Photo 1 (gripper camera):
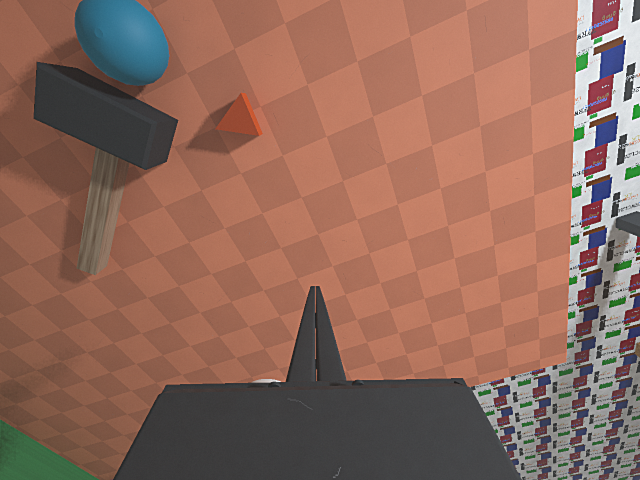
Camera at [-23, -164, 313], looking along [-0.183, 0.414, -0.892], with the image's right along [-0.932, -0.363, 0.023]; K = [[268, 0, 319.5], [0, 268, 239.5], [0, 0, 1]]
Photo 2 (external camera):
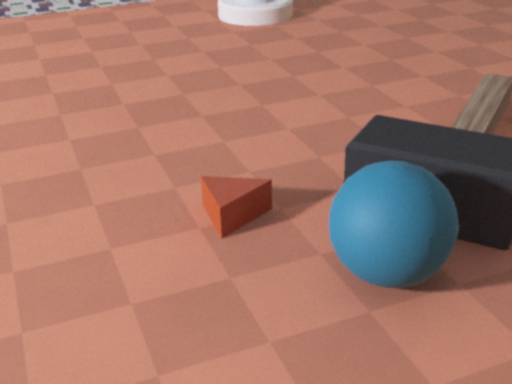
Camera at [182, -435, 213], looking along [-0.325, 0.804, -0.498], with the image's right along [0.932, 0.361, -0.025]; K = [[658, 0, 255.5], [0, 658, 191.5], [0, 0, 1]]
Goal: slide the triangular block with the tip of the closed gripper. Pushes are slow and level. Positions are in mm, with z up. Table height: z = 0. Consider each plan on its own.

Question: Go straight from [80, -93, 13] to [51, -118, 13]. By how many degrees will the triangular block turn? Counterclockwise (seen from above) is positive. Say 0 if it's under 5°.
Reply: 0

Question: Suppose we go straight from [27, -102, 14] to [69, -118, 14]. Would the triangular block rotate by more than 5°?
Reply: Yes.

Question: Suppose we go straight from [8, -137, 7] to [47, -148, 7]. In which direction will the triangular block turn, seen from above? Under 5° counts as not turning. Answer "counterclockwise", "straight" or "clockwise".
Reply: counterclockwise

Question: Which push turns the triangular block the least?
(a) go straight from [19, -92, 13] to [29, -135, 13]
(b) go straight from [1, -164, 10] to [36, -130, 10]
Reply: (b)

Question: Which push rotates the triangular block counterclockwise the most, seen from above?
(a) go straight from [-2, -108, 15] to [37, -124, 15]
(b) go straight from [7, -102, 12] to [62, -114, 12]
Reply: (a)
